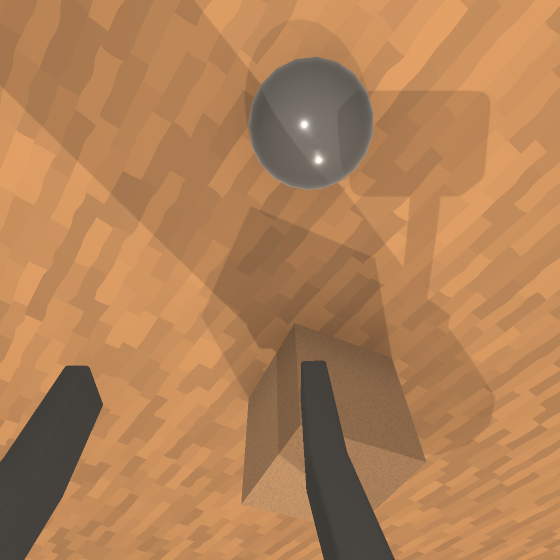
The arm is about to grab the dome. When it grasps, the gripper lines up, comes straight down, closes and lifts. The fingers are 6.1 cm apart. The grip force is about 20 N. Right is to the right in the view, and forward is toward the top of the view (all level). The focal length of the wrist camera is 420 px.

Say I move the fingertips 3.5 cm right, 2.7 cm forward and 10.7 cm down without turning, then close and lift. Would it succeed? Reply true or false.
false
